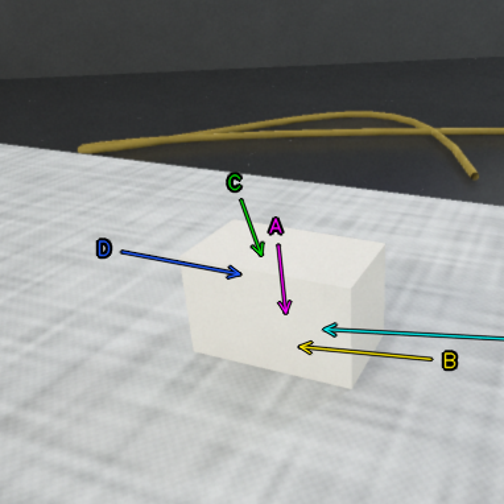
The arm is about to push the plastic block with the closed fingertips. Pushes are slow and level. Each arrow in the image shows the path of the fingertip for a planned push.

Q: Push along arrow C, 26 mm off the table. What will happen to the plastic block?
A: It slides, and turns counterclockwise by about 30° (seen from above).
